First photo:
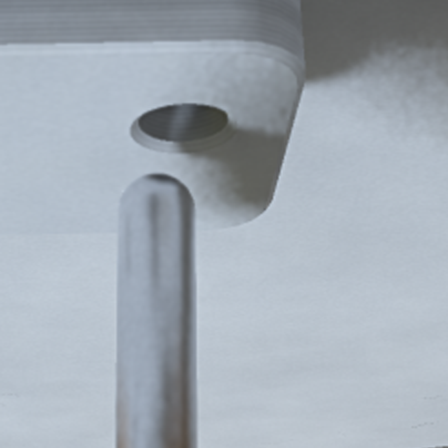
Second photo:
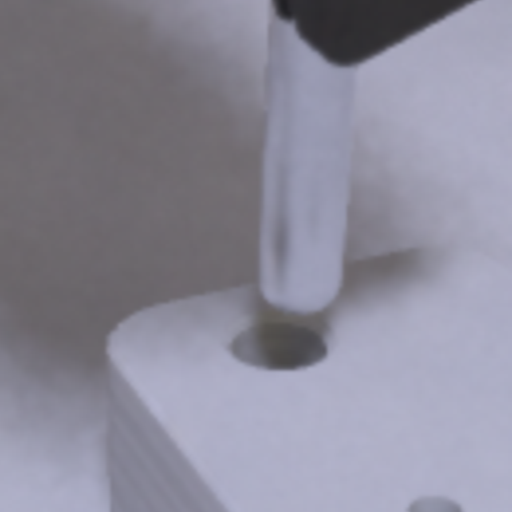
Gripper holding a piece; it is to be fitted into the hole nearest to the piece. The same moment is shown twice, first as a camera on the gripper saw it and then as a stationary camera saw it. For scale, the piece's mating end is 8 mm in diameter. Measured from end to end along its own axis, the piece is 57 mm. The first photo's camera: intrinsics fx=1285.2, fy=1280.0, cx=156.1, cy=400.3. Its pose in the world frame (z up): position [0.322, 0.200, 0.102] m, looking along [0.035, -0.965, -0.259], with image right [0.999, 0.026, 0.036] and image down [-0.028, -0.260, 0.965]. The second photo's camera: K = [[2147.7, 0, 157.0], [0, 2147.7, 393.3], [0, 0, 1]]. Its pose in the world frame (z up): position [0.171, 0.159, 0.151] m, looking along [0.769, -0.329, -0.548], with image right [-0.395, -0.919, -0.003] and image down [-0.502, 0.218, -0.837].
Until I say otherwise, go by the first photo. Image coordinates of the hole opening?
(183,129)
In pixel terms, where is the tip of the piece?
(156,177)
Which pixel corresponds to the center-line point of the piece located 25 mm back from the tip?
(156,410)
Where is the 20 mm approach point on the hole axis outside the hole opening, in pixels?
(192,310)
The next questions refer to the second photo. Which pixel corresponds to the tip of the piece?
(297,307)
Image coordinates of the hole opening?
(279,339)
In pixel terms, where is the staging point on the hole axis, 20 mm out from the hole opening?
(285,156)
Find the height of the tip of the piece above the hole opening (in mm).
5.2 mm
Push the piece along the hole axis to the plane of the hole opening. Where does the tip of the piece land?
(295,353)
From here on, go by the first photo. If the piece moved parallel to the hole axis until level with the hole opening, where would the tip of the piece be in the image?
(154,131)
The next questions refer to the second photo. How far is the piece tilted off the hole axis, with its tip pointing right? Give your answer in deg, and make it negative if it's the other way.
-1
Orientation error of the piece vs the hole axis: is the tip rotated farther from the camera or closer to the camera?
farther
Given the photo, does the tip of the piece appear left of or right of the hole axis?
right
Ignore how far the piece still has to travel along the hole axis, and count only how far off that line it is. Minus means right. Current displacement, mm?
-1.7 mm
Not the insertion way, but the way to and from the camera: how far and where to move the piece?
2.5 mm farther from the camera
